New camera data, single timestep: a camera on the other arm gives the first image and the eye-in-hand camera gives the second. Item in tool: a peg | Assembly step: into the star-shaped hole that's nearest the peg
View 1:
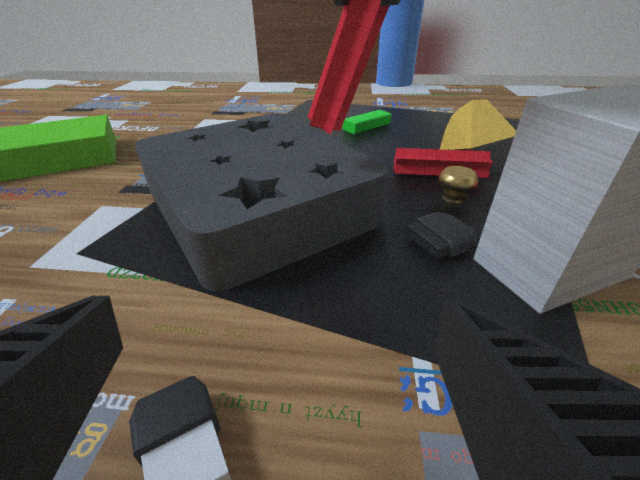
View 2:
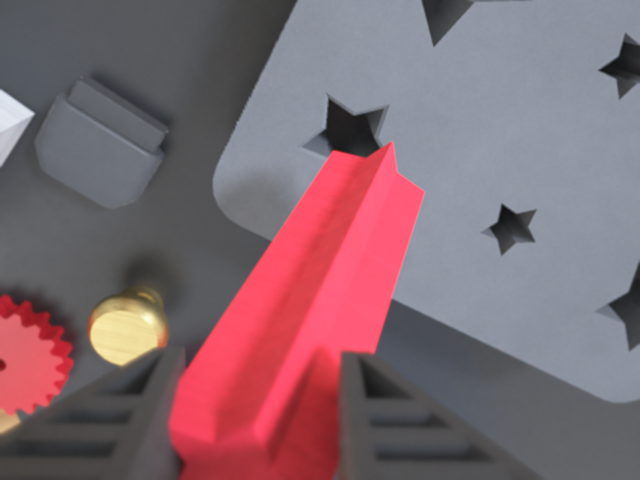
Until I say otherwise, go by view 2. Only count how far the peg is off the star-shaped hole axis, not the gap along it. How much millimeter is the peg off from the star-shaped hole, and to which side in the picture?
3.0 mm to the right
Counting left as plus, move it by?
3.0 mm
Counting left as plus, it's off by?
-3.0 mm
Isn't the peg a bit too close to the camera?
No
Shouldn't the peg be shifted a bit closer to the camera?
Yes
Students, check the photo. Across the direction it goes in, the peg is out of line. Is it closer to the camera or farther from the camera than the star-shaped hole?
Farther
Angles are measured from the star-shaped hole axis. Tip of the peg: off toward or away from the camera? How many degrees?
Toward, 3°
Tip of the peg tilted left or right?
Right
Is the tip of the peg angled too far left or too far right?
Too far right
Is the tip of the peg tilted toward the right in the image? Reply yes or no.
yes
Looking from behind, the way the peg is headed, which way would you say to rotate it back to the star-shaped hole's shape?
Clockwise.
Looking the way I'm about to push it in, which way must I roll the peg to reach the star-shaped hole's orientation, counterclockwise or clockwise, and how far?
Clockwise, 27°.
